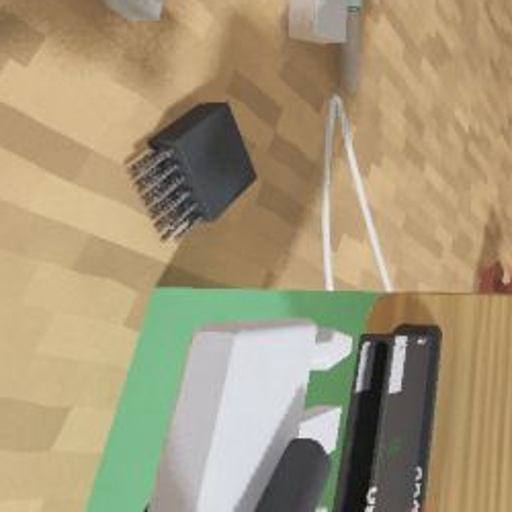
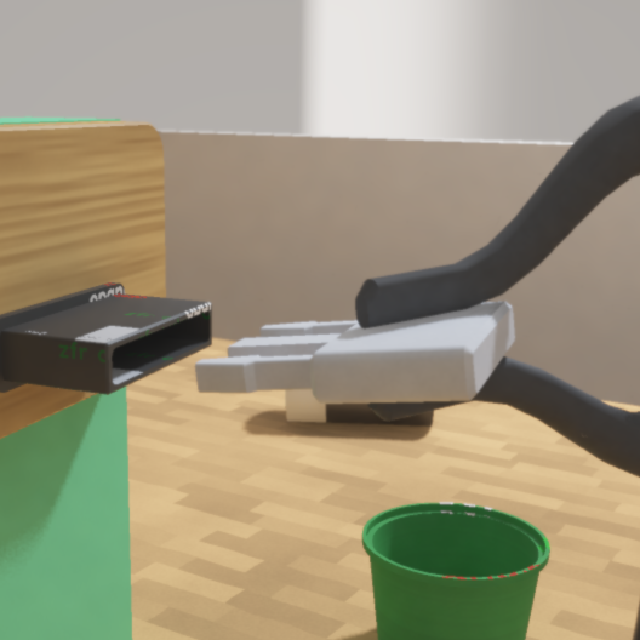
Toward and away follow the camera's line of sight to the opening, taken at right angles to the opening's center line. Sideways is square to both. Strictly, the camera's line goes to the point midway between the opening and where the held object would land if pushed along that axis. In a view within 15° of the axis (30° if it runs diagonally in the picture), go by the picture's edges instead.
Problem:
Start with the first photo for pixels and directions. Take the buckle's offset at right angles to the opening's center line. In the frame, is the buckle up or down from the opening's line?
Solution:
It's up from the line in the frame.
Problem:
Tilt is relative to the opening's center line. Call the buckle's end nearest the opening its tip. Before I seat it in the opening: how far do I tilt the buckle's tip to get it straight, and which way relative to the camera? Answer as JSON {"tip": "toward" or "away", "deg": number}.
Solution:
{"tip": "toward", "deg": 7}
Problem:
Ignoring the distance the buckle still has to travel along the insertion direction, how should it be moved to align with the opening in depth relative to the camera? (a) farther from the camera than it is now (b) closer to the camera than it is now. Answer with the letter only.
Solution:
a
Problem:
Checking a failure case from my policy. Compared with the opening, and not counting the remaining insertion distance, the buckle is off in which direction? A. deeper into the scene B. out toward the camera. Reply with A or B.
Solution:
B
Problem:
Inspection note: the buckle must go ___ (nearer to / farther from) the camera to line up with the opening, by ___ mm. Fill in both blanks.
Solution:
Farther from, 1 mm
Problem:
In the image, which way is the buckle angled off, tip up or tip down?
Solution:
Tip up
